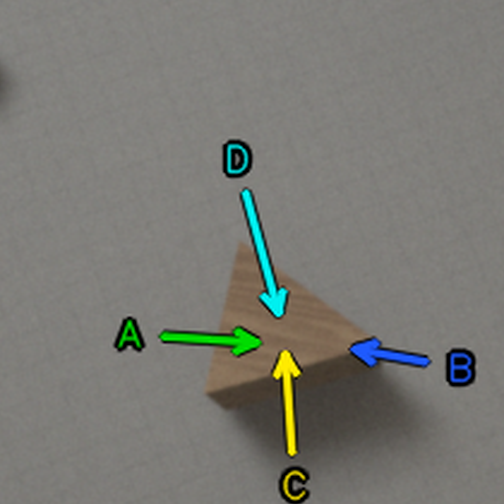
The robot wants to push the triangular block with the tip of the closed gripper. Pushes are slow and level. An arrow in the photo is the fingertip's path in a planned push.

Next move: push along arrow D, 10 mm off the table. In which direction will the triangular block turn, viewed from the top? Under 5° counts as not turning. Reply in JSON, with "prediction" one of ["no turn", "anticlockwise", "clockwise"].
{"prediction": "anticlockwise"}
